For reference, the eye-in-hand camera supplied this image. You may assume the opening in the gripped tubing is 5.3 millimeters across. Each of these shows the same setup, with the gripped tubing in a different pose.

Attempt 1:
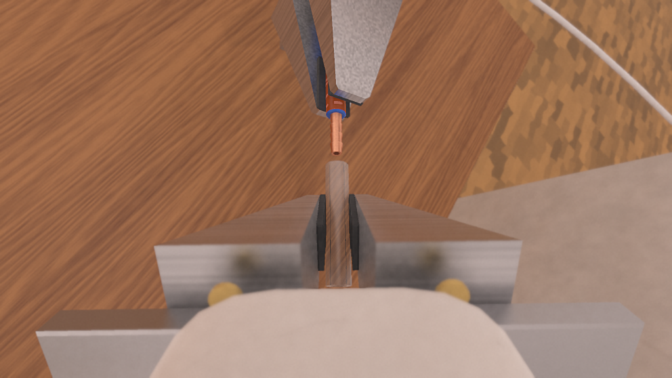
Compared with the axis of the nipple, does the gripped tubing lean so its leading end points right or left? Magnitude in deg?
0°
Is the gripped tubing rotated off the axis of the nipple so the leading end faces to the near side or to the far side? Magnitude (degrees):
0°
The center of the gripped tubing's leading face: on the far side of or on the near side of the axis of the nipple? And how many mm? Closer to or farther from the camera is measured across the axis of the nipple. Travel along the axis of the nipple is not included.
0.0 mm
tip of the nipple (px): [336, 153]
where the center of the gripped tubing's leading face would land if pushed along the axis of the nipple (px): [336, 153]
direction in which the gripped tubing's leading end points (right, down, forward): [-0.01, -0.93, 0.37]

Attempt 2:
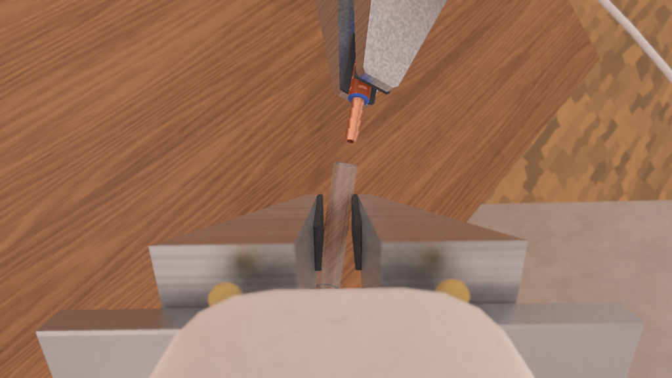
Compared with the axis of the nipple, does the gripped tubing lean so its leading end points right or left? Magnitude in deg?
left, 2°
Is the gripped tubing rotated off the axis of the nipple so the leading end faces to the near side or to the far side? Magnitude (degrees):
near side, 15°
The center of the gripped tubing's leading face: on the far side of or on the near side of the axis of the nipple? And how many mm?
far side, 3.5 mm
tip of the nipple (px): [350, 141]
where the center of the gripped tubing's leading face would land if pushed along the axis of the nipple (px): [349, 145]
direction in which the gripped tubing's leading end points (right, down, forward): [0.15, -0.99, 0.05]

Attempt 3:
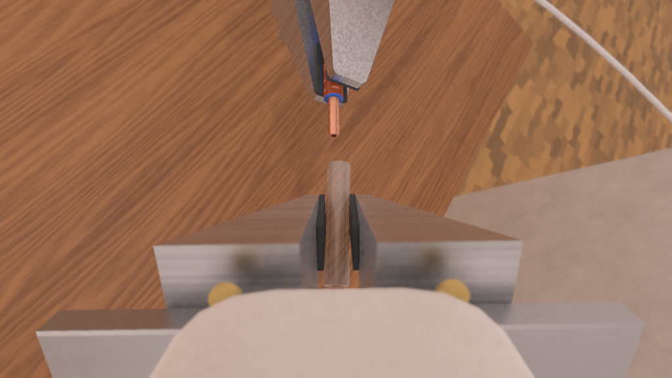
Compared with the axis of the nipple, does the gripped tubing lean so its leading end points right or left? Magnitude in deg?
right, 2°
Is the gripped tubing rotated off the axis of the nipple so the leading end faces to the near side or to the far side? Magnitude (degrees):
0°
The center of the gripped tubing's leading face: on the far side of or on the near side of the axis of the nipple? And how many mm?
near side, 1.1 mm
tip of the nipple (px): [333, 135]
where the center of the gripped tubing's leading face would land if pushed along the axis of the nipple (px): [338, 134]
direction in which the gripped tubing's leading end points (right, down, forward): [0.03, -0.93, 0.37]

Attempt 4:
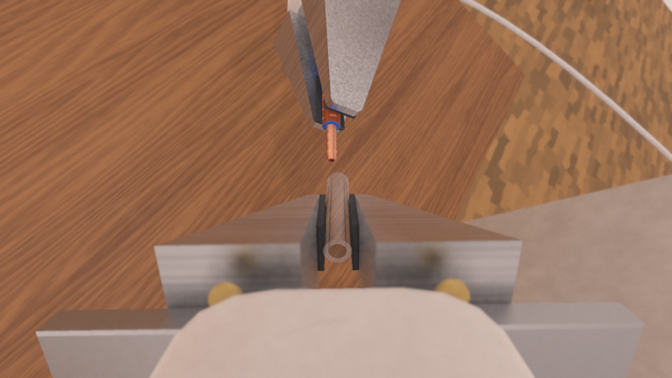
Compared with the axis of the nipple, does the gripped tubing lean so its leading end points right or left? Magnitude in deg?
right, 1°
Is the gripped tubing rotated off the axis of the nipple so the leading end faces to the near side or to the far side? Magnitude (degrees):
far side, 35°
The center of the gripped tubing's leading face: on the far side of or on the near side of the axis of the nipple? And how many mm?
far side, 1.9 mm
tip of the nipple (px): [331, 160]
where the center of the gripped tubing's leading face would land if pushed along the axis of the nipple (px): [337, 162]
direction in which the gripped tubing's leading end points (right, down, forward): [0.01, -0.49, 0.87]

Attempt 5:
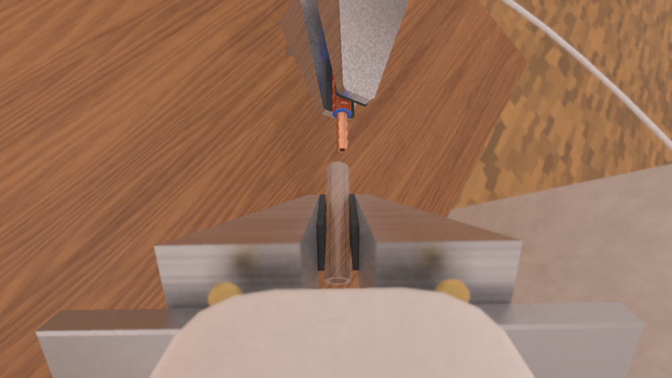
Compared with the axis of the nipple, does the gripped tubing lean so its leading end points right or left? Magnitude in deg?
0°
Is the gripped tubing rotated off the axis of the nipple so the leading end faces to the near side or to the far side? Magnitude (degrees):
far side, 8°
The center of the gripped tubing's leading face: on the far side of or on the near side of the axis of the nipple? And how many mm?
near side, 2.4 mm
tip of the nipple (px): [342, 150]
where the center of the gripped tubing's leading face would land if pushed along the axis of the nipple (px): [337, 147]
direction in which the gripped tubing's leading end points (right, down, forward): [0.00, -0.85, 0.52]

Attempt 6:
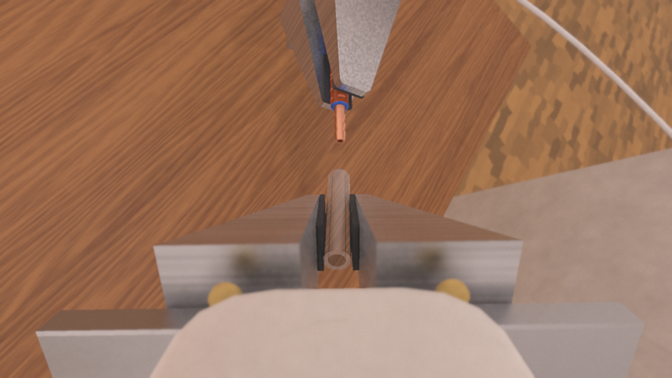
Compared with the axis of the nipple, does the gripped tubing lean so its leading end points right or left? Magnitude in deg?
right, 1°
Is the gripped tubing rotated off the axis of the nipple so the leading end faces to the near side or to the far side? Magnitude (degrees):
far side, 32°
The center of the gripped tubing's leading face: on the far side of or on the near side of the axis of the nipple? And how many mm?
near side, 0.7 mm
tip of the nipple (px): [340, 141]
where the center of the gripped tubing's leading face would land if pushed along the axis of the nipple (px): [338, 140]
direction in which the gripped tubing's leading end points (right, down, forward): [0.02, -0.59, 0.81]

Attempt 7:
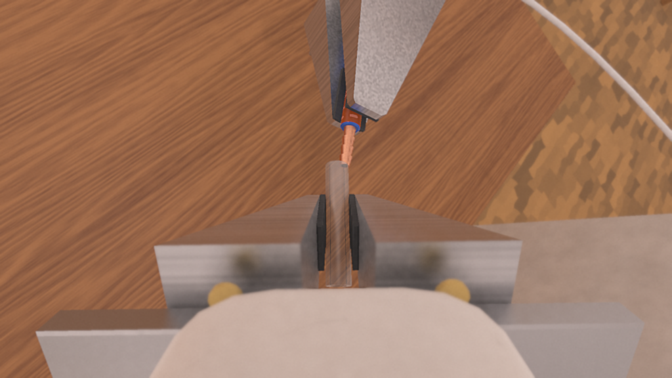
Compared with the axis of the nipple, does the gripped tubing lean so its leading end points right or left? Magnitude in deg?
left, 9°
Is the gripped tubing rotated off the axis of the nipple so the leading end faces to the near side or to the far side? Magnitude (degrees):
near side, 1°
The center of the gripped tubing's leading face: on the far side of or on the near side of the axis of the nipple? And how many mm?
near side, 1.4 mm
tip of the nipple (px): [344, 166]
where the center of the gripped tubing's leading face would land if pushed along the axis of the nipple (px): [337, 163]
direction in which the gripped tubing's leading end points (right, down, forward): [-0.01, -0.93, 0.37]

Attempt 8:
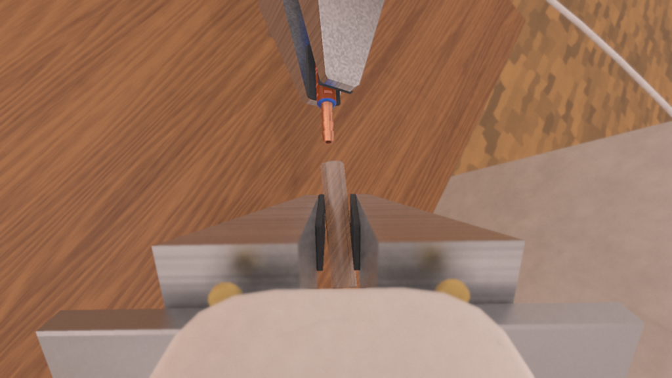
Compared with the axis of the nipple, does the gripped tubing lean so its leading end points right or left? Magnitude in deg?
left, 2°
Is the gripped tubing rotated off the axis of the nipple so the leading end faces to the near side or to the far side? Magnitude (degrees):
near side, 4°
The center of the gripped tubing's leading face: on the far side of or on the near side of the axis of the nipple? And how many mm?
near side, 4.1 mm
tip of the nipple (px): [328, 142]
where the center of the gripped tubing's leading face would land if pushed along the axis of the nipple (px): [330, 137]
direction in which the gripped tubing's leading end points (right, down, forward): [-0.09, -0.96, 0.25]
